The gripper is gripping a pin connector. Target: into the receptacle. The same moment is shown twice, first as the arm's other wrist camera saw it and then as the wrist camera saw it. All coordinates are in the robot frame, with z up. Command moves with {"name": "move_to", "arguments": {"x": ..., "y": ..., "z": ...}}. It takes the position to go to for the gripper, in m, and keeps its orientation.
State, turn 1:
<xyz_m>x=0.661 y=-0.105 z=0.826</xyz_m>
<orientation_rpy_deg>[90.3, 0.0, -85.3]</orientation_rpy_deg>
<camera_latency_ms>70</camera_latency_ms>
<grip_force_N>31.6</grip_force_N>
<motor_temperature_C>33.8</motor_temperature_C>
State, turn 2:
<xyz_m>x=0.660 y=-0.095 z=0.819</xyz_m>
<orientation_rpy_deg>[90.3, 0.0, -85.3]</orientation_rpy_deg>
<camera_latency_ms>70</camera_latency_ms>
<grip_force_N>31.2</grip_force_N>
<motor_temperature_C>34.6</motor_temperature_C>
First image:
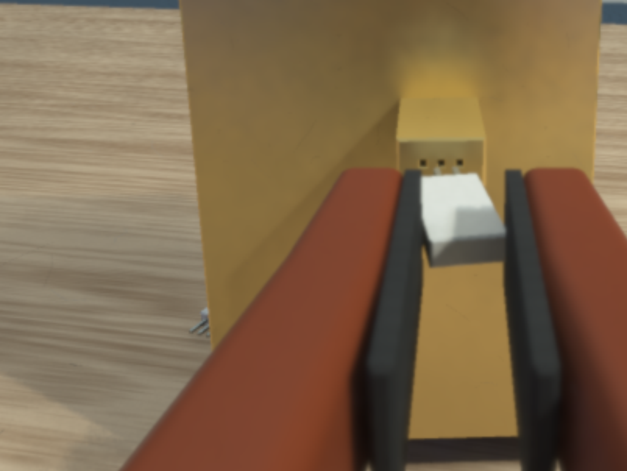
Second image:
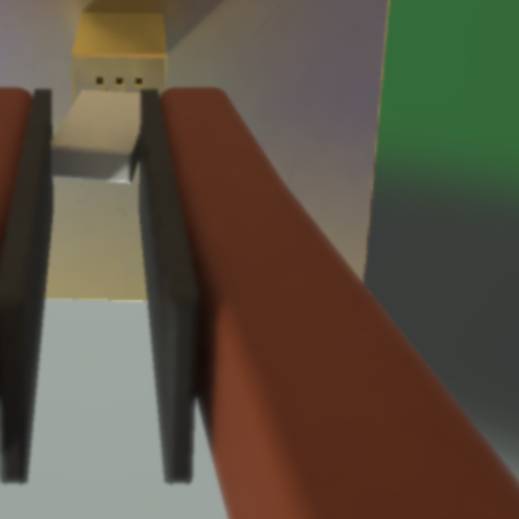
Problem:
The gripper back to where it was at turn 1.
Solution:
{"name": "move_to", "arguments": {"x": 0.661, "y": -0.105, "z": 0.826}}
